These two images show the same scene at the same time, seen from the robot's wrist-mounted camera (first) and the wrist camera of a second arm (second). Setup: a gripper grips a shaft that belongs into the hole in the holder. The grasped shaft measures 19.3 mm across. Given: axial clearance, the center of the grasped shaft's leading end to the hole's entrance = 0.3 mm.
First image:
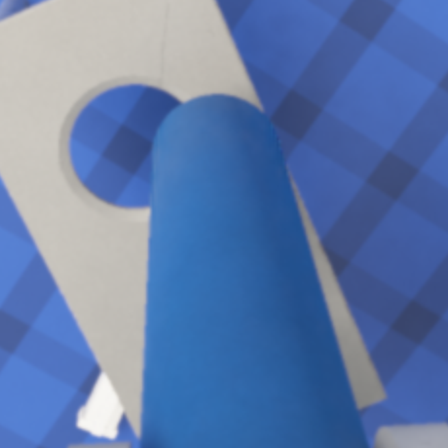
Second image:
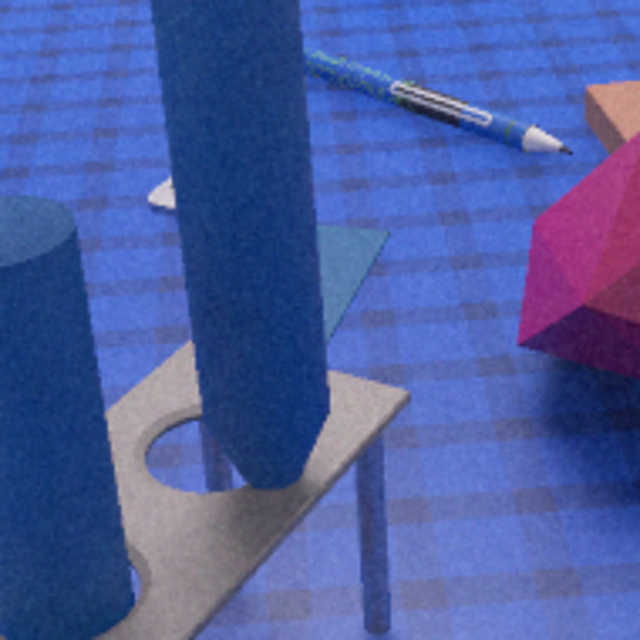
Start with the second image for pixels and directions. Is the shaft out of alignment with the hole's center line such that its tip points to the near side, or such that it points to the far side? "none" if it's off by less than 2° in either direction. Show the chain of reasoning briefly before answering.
Tip at (272, 472)
50 mm back along its center line: (242, 174)
If it were straight, that would be at (245, 178)
The difference has a component of 3.6 px to the far side
At about 3.13 px/mm, that's 3.6 / 3.13 = 1.2 mm
Its back end leans asin(1.2 / 50) = 1° that way, so its tip points to the near side
=> none
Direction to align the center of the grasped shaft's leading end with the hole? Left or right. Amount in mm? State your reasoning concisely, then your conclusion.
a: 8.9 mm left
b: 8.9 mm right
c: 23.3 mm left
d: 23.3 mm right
Tip at (272, 472), hole at (212, 445)
Gap along the axis ≈ 0.3 mm
Pushed straight in, it lands at (273, 474)
Its miss has a component of 57.6 px right
Scale that way ≈ 6.44 px/mm
Offset = 57.6 / 6.44 = 8.9 mm
=> a
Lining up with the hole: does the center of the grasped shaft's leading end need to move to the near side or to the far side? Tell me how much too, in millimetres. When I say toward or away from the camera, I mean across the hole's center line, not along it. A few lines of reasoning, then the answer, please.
The second image: tip at (272, 472), hole at (212, 445)
The first image: tip at (213, 131), hole at (135, 150)
Let g be the gap along the axis, d the offset away from the second image's camera, and s the offset to the right in the second image
s ≈ 9.0 mm
In the second image it looks -5.2 mm out along the axis: 0.82 g + 0.58 d - 0.01 s = -5.2
In the first image it looks 12.4 mm across the axis (right is positive): -0.88 d + 0.48 s = 12.4
Solving: g = 0.3 mm, d = -9.2 mm
=> Far side, 9.2 mm
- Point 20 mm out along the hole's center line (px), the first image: (135, 196)
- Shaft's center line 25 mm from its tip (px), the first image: (220, 187)
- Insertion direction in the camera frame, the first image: [-0.03, -0.32, 0.95]
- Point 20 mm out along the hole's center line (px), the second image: (199, 338)
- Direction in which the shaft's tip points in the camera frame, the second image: [0.06, 0.87, 0.49]
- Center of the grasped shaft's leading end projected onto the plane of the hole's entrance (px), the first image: (213, 130)
